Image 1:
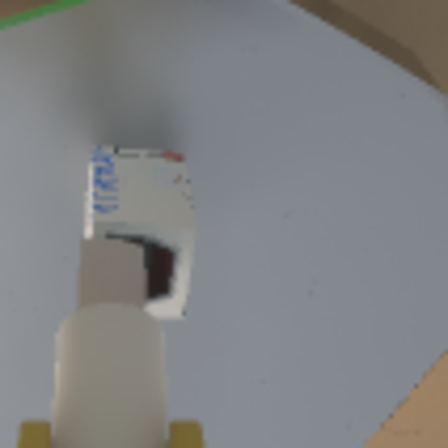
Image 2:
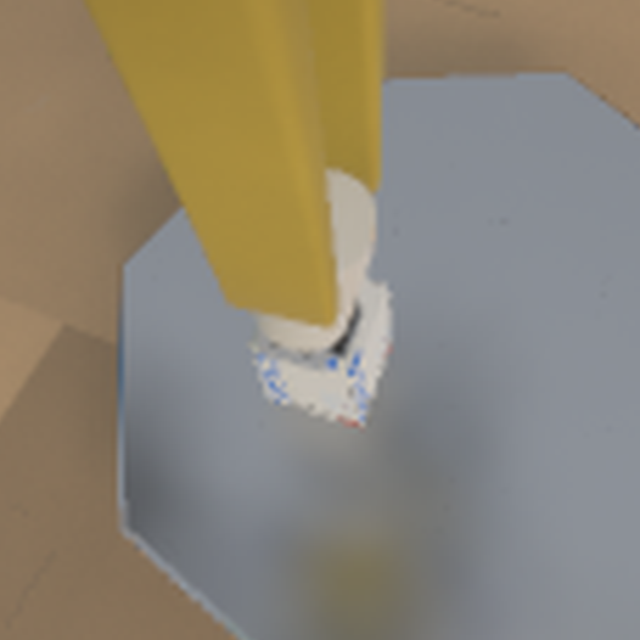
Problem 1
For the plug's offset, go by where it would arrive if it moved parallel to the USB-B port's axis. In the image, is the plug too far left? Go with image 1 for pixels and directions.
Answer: Yes
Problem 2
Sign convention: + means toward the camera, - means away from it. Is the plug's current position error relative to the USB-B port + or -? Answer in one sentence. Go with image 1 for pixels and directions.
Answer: The error is +.
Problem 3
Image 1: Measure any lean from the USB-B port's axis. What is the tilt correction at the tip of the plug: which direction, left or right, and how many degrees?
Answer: Left, 2°
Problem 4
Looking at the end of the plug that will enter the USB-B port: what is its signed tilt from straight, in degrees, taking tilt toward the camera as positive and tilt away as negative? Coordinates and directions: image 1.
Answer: 9°
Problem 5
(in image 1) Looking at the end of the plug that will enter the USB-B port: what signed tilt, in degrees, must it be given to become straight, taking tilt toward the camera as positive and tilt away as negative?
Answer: -9°
